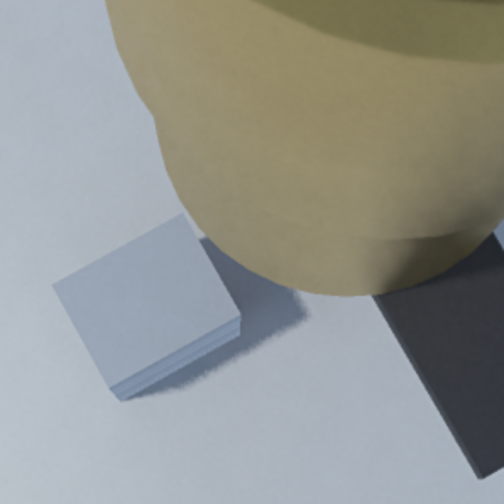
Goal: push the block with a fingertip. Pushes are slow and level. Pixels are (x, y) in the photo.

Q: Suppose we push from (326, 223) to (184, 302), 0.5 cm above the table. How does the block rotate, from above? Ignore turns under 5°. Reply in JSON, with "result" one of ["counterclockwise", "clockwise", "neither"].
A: {"result": "neither"}
